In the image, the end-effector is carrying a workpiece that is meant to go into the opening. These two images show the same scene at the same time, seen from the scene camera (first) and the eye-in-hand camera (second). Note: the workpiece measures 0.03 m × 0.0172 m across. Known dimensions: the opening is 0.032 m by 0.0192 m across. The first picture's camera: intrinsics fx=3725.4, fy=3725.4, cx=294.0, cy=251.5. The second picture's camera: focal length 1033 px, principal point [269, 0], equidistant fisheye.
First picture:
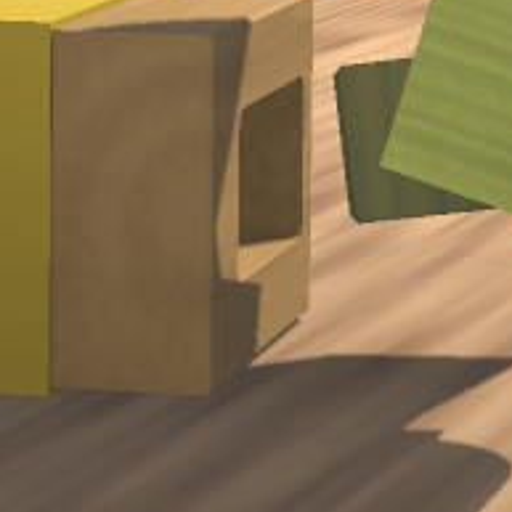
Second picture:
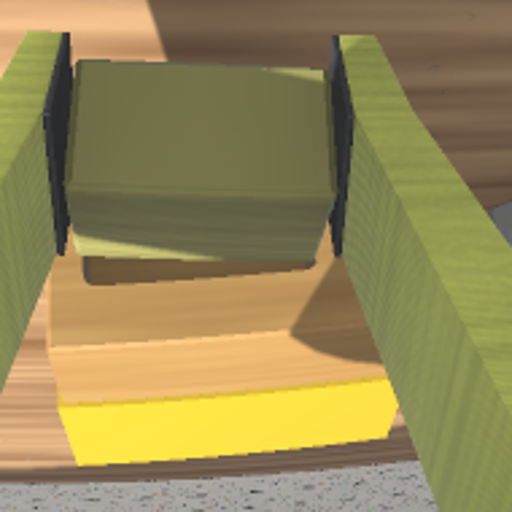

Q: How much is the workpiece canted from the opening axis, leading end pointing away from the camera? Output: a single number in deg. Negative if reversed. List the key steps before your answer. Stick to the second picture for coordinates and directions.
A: If it were straight, the workpiece would be seen about 34° from end-on
It's seen about 25° from end-on
Its rear end leans 34 - 25 = 9° toward the camera, so its leading end points away from the camera
Final answer: 9
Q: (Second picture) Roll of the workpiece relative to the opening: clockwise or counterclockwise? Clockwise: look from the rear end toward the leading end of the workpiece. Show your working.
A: Across its leading end, its midline runs from [87, 197] to [304, 203]
Matched to the opening, that would run from [87, 206] to [304, 194]
So it's rolled about 5° clockwise
Final answer: Clockwise
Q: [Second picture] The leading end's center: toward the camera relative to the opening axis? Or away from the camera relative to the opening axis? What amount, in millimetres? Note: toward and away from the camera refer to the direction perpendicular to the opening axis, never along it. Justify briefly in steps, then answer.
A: The second picture: leading end at [196, 201], opening at [195, 220]
The first picture: leading end at [373, 139], opening at [271, 176]
Let g be the gap along the axis, d the offset away from the second picture's camera, and s the offset to the right in the second picture
s ≈ 0.2 mm
In the second picture it looks 2.5 mm out along the axis: 0.55 g + 0.84 d = 2.5
In the first picture it looks 11.1 mm out along the axis: 0.98 g + 0.02 d - 0.22 s = 11.1
Solving: g = 11.5 mm, d = -4.5 mm
Final answer: Toward, 4.5 mm
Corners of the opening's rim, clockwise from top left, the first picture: [239, 109], [303, 74], [301, 237], [237, 285]
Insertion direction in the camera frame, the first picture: [-0.98, -0.05, 0.21]
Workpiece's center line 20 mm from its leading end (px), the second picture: [202, 124]
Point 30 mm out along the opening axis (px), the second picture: [192, 79]
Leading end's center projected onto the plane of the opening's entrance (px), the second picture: [197, 247]
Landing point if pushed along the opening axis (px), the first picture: [272, 135]
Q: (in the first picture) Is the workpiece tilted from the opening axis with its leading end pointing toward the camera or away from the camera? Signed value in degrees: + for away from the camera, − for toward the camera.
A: 3
